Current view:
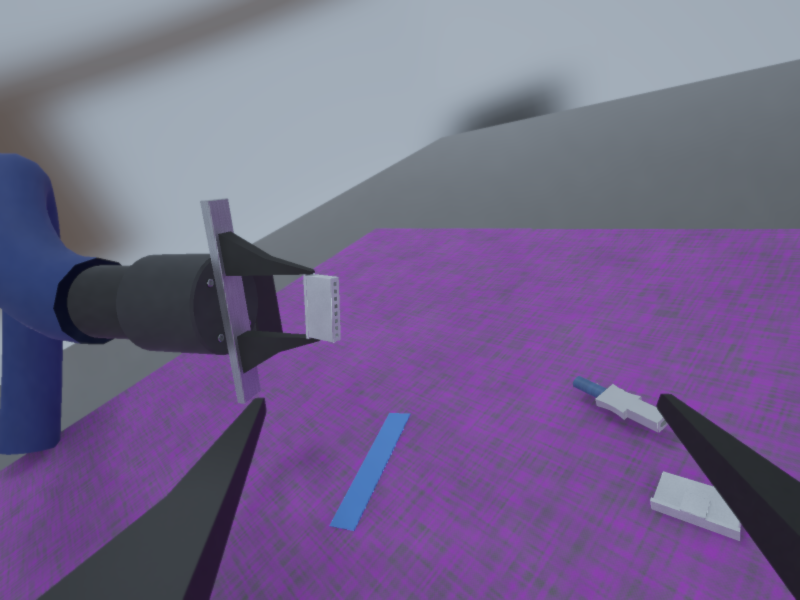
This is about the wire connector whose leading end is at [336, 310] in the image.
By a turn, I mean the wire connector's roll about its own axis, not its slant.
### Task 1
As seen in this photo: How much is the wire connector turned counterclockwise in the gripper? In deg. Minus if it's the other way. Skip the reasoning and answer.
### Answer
-5
